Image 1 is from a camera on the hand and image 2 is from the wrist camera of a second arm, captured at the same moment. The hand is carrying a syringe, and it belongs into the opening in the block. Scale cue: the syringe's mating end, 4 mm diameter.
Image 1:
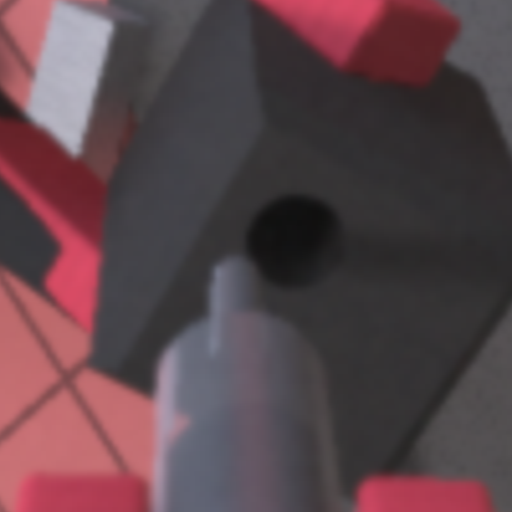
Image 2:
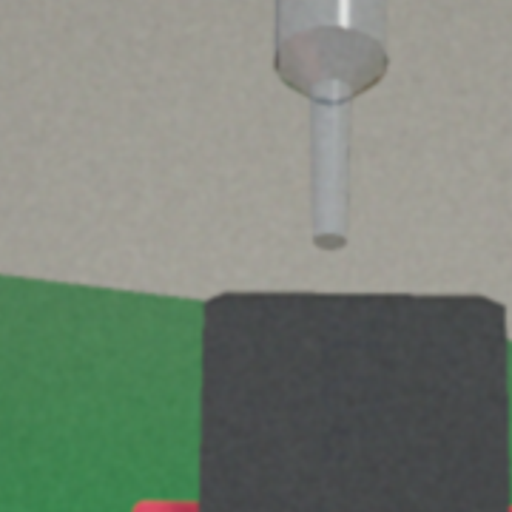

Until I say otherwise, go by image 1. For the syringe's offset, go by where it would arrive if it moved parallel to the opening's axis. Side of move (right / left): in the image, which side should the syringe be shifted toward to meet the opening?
Right
